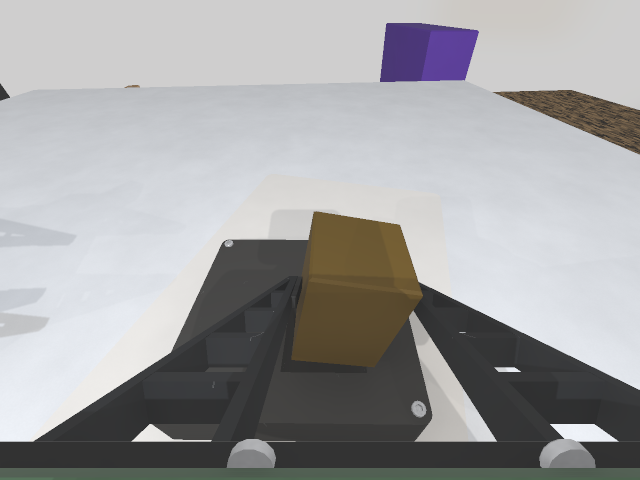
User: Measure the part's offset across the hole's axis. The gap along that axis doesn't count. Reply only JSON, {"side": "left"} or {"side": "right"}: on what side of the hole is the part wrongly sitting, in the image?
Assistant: {"side": "right"}
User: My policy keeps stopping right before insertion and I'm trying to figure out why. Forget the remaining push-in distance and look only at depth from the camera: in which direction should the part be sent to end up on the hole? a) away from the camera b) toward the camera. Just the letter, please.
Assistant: b
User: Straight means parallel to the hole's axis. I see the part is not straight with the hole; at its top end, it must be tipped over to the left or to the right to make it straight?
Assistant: It must be tipped to the left.
